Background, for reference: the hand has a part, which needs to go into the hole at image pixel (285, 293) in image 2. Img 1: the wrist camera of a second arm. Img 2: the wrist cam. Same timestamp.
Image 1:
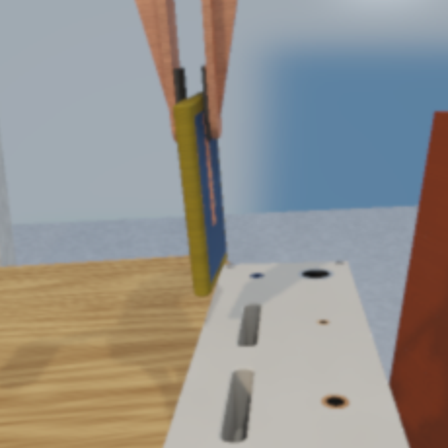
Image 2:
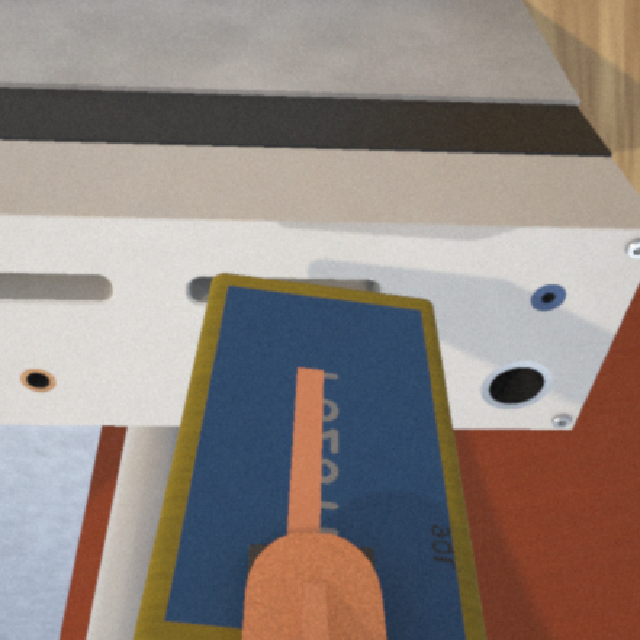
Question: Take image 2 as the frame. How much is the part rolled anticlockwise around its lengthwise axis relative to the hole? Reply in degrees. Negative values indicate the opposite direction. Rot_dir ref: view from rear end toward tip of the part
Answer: -4.6

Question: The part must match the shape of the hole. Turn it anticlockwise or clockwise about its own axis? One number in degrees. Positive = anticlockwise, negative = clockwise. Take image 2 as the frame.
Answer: 4.6

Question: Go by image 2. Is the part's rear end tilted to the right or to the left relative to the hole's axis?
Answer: Left

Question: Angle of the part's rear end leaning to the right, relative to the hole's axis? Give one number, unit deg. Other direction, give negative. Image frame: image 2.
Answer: -4.1

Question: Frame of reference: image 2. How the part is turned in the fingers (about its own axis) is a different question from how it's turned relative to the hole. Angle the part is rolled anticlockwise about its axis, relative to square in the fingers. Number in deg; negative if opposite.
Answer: -4.6

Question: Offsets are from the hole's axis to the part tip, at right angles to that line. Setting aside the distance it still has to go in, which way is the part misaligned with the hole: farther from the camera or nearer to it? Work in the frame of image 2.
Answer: Nearer

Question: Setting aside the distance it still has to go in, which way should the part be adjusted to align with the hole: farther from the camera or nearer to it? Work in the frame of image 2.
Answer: Farther

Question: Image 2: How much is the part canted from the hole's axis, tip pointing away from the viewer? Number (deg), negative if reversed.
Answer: 1.1
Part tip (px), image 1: (212, 275)
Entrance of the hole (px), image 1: (249, 323)
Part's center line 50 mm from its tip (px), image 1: (202, 175)
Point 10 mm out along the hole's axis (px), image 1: (249, 304)
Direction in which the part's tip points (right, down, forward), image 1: [0.11, 0.89, 0.44]
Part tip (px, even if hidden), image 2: (322, 297)
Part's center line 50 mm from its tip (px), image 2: (317, 480)
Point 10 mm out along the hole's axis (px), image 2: (286, 318)
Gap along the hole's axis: 2.32 cm
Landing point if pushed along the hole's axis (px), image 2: (317, 238)
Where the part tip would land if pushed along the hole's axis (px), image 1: (215, 317)

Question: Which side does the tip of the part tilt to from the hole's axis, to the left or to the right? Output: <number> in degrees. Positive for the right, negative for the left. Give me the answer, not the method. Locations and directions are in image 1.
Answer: 1.2

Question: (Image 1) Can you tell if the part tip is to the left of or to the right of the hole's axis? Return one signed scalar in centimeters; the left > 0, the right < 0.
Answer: 1.75

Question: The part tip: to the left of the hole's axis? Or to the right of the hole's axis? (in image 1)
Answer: Left
